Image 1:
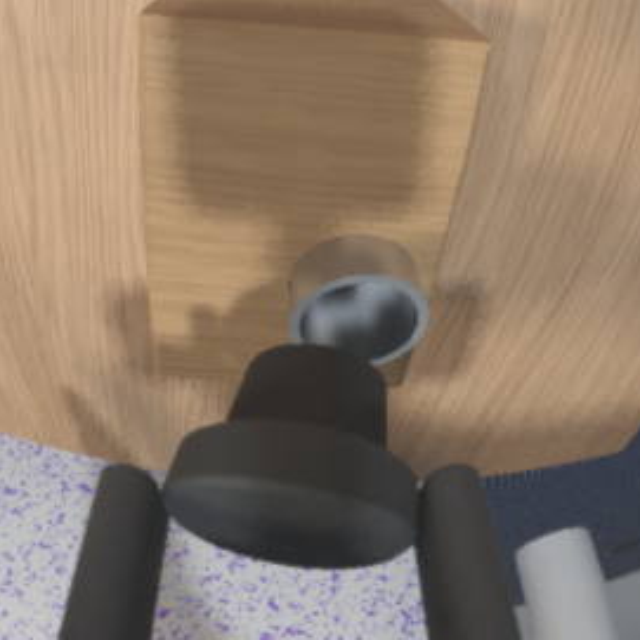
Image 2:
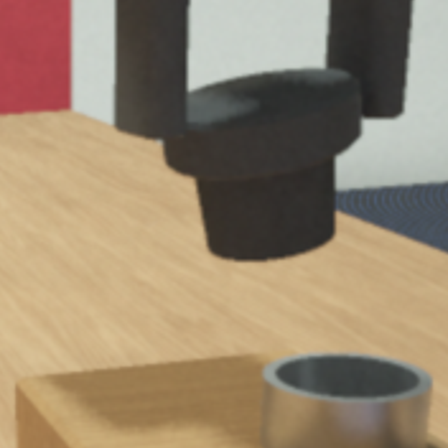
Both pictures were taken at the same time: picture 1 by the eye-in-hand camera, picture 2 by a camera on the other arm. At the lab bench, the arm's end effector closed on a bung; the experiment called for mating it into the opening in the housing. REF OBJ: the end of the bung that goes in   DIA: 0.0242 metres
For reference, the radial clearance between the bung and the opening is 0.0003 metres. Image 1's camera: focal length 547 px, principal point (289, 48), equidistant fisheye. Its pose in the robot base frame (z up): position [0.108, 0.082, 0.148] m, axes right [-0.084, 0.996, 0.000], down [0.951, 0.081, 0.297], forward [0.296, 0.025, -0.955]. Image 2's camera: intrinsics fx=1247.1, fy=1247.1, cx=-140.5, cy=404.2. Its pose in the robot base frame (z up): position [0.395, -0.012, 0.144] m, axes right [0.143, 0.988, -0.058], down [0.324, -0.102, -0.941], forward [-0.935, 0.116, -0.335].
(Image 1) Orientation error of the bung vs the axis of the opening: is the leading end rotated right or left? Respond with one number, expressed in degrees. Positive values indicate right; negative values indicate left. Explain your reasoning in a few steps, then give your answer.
Leading end at (316, 386)
20 mm back along its center line: (292, 493)
If it were straight, that would be at (321, 492)
The difference has a component of 28.5 px left
At about 7.39 px/mm, that's 28.5 / 7.39 = 3.9 mm
Its rear end leans asin(3.9 / 20) = 11° that way, so its leading end points right
Answer: +11

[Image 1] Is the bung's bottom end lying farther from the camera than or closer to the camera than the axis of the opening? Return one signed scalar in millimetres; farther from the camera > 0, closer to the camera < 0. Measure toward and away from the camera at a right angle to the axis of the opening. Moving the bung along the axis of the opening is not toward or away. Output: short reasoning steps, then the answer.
Image 1: leading end at (316, 386), opening at (359, 326)
Image 2: leading end at (270, 238), opening at (346, 375)
Let g be the gap along the axis, d the offset away from image 1's camera, and s the offset to the right in image 1
s ≈ -8.8 mm
In image 1 it looks 9.1 mm out along the axis: 0.73 g + 0.68 d + 0.03 s = 9.1
In image 2 it looks 24.4 mm out along the axis: 0.95 g - 0.24 d + 0.21 s = 24.4
Solving: g = 24.5 mm, d = -12.5 mm
Answer: -12.5
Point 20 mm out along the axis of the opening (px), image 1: (369, 401)
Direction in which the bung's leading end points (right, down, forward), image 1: [0.19, -0.34, 0.92]
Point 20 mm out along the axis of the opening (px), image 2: (354, 269)
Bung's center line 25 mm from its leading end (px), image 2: (257, 105)
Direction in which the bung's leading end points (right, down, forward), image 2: [0.23, 0.88, 0.41]
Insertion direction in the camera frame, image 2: [0.06, 0.94, 0.33]
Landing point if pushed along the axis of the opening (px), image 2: (263, 365)
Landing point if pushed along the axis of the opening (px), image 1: (311, 288)

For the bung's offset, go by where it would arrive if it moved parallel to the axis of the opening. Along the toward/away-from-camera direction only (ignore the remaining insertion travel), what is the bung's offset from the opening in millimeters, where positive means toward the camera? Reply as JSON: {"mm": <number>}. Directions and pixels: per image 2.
{"mm": -4.1}

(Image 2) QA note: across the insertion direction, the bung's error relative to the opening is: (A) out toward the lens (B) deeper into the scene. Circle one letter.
B

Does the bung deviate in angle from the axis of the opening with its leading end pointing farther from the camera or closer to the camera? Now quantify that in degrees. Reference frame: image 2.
Farther, 8°

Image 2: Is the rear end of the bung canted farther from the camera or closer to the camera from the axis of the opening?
Closer
